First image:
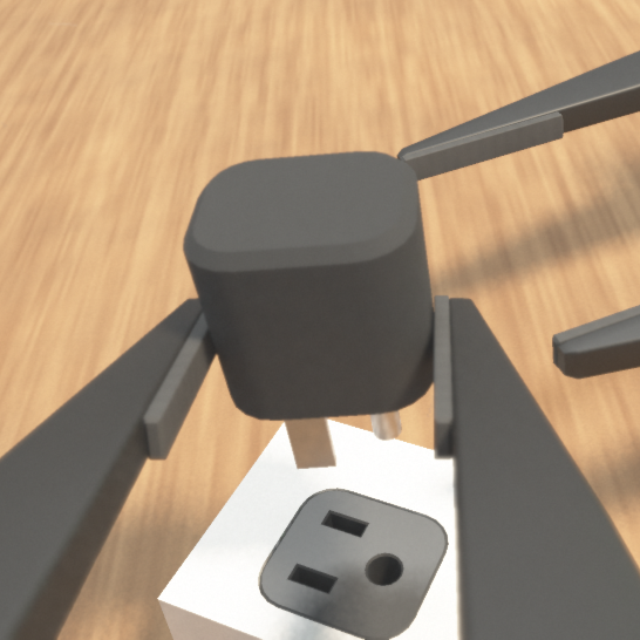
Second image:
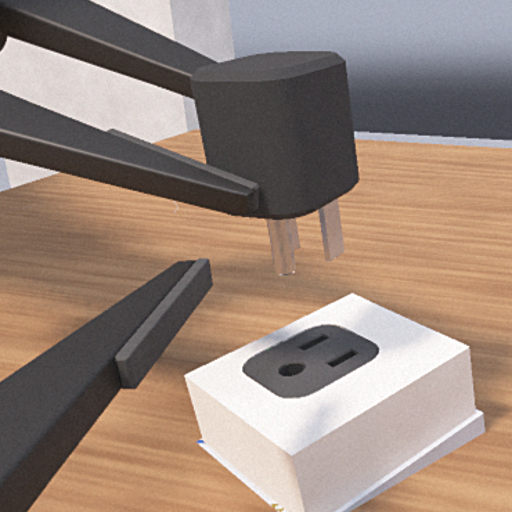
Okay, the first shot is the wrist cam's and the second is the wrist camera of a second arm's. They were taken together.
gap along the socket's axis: 28.5 mm

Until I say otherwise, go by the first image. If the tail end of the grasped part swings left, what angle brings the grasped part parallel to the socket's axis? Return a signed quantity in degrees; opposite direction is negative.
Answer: -3.4
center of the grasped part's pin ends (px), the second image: (300, 262)

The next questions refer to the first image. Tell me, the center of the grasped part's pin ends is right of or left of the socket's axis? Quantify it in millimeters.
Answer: 2.5 mm right

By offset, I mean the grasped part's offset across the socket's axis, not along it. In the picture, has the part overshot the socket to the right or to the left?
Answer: It has overshot to the right.

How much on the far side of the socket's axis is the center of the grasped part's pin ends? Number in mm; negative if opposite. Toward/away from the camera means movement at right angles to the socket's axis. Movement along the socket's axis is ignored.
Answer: 3.7

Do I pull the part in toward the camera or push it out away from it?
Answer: Pull it in toward the camera, 3.7 mm.
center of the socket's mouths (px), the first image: (354, 559)

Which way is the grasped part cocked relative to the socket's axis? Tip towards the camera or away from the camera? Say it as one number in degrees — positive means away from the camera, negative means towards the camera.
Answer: -0.7
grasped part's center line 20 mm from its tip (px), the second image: (287, 180)
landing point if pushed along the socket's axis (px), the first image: (366, 540)

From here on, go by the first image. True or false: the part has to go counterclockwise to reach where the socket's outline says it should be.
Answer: False.
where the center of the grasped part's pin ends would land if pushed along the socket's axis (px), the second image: (320, 364)
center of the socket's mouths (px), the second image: (311, 358)
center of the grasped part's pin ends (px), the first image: (352, 434)
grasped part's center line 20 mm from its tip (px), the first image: (332, 344)
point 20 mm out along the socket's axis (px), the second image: (296, 289)
